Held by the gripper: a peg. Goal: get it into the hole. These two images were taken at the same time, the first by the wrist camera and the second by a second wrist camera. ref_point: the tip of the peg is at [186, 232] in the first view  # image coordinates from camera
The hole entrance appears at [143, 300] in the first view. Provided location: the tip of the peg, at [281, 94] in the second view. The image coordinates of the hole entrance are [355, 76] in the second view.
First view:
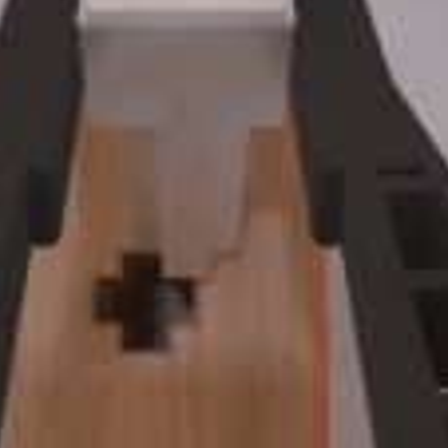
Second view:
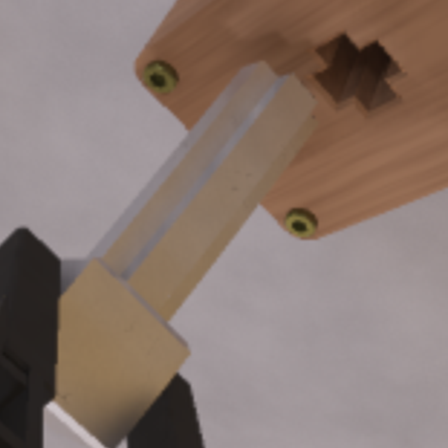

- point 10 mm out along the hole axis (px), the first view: [139, 296]

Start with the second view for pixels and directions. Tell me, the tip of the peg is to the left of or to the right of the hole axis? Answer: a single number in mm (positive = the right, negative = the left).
-10

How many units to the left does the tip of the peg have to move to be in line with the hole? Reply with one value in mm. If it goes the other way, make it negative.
-10
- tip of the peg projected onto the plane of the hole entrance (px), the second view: [292, 70]

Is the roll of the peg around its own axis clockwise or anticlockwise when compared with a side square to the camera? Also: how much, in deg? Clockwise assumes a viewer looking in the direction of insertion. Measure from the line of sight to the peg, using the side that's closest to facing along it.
19 degrees clockwise
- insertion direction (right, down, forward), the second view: [0.48, -0.72, 0.49]

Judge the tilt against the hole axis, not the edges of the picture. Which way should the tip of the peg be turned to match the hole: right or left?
Left

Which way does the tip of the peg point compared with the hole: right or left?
Right
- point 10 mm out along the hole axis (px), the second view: [341, 112]

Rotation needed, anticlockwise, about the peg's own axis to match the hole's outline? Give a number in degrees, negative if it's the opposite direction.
0

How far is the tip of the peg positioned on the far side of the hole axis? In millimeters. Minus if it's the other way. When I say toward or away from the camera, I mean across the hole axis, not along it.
+5

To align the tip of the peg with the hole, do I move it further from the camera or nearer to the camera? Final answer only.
nearer
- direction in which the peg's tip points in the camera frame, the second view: [0.64, -0.75, 0.19]

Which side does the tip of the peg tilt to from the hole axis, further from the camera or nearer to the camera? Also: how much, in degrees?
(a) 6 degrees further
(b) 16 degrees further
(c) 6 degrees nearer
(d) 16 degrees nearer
d

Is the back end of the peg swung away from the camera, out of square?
Yes
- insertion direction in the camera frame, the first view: [0.03, 0.26, 0.97]
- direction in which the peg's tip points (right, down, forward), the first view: [0.00, 0.57, 0.82]
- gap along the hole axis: 7 mm
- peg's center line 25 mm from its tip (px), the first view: [186, 142]
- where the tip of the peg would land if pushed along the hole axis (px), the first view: [187, 237]
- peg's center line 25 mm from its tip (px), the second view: [194, 204]

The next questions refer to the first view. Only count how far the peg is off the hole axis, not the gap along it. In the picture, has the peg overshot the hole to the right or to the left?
It has overshot to the right.
